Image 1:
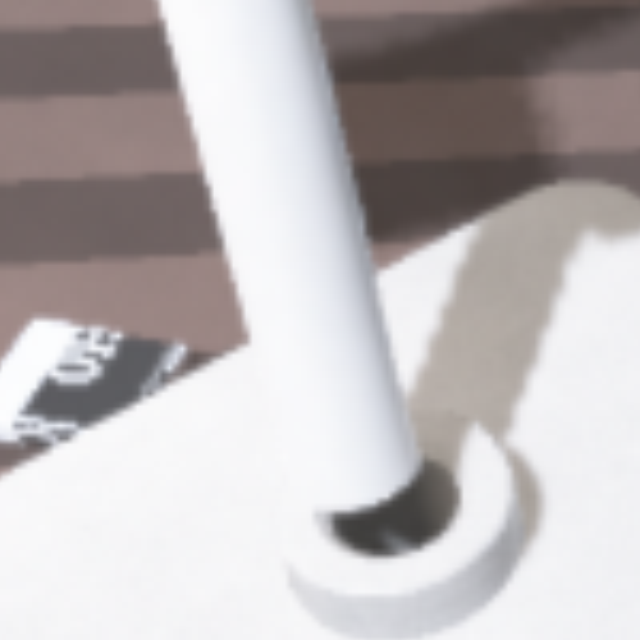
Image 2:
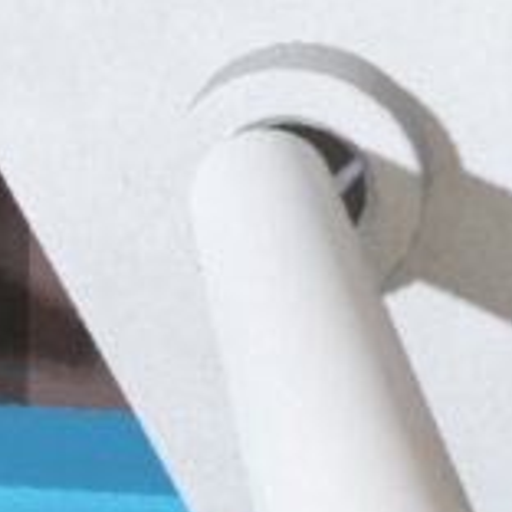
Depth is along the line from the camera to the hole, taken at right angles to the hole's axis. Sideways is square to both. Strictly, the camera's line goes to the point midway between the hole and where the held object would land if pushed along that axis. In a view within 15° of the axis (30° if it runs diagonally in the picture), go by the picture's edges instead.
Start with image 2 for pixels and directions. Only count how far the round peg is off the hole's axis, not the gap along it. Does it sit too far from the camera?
No.

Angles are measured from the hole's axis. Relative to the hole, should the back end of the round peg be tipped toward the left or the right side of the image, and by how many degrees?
Toward the left side, 15.8 degrees

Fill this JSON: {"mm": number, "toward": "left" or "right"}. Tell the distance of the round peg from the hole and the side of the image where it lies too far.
{"mm": 2.6, "toward": "left"}

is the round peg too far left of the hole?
yes

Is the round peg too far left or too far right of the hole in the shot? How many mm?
Left, 2.6 mm

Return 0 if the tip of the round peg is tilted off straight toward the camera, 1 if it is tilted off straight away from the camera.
1

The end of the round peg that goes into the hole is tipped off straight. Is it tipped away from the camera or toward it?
away
